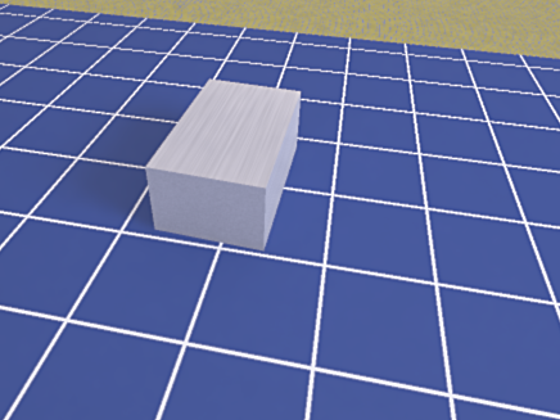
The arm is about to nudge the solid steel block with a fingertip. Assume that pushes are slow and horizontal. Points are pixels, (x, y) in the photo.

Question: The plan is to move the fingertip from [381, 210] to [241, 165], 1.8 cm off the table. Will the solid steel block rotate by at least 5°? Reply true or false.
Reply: true
